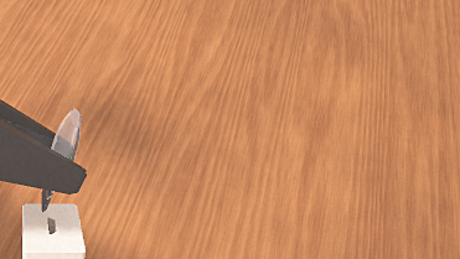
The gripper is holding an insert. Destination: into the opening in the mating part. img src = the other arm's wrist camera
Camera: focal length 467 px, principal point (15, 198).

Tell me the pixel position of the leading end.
(43, 203)
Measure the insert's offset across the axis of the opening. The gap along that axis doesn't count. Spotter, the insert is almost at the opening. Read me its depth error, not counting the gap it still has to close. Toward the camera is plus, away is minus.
-5.4 mm
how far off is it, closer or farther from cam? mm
farther, 5.4 mm
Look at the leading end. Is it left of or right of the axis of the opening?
left
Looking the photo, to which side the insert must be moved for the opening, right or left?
Right
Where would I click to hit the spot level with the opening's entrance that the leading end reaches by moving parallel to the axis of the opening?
(43, 213)
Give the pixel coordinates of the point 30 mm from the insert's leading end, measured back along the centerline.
(74, 122)
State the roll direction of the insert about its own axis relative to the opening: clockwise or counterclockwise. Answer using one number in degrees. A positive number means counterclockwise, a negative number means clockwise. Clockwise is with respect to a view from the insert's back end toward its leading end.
1
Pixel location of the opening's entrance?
(51, 225)
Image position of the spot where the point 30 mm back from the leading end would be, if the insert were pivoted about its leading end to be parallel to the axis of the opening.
(48, 102)
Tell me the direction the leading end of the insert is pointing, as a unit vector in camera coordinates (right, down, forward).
[-0.19, 0.63, 0.76]
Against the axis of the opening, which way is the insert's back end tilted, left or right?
right
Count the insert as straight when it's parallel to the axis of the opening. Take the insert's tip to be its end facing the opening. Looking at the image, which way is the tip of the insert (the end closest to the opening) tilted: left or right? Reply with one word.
left
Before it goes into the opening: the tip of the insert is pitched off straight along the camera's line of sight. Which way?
Away from the lens
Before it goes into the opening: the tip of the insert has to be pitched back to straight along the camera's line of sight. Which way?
Toward the lens
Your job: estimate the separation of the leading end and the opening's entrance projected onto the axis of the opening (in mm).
3.6 mm
